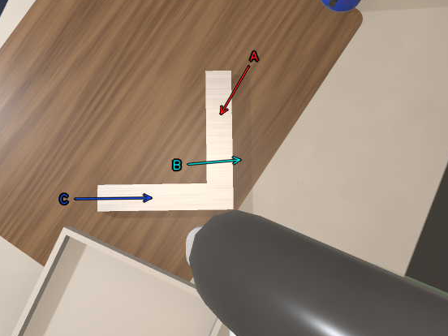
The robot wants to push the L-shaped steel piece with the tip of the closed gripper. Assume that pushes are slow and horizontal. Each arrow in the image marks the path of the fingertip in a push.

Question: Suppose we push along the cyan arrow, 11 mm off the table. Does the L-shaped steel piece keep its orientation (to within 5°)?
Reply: Yes.
